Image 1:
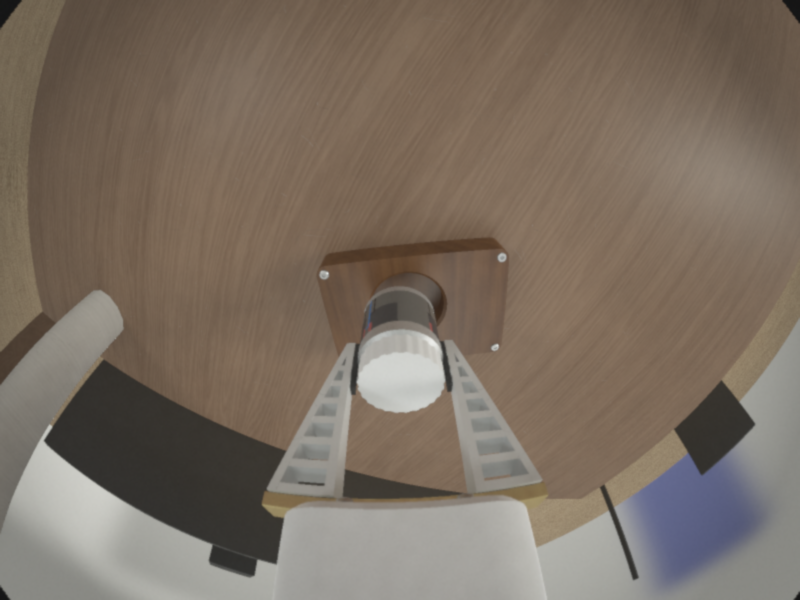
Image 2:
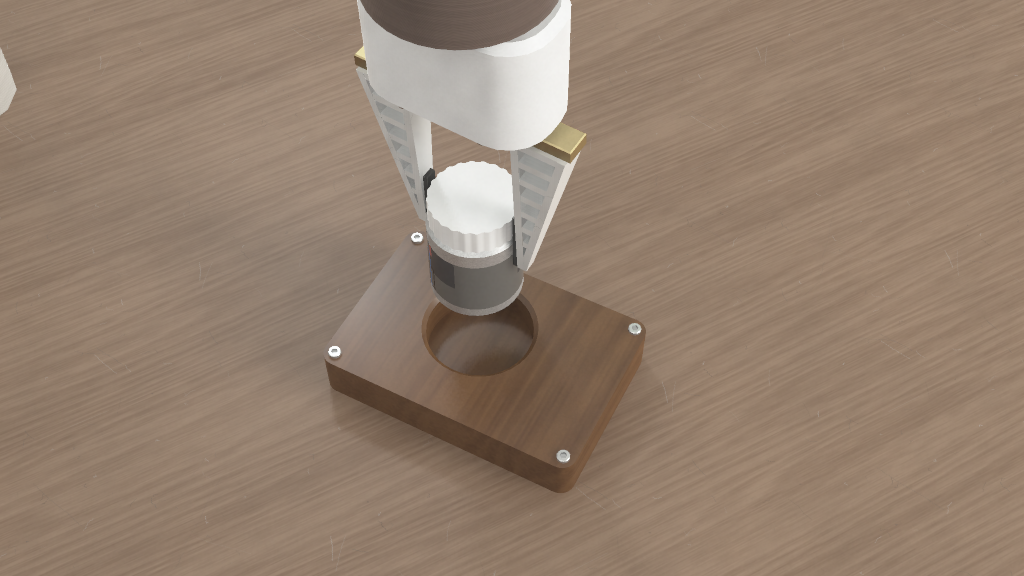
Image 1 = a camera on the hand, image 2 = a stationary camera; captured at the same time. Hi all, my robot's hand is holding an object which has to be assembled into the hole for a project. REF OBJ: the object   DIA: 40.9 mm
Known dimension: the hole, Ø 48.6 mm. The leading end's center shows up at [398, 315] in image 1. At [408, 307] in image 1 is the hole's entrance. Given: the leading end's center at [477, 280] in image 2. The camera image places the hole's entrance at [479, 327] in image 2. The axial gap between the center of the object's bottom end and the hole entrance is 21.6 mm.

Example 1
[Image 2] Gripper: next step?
Move the object 10.1 mm nearer to the camera. Then push it straight in.
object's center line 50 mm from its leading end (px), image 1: [400, 375]
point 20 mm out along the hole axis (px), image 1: [409, 324]
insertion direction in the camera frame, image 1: [-0.03, -0.53, 0.85]
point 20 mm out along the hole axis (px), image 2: [479, 301]
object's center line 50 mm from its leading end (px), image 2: [474, 207]
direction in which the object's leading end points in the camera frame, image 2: [0.00, 0.59, 0.81]
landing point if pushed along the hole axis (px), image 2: [478, 308]
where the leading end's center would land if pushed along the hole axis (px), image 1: [398, 297]
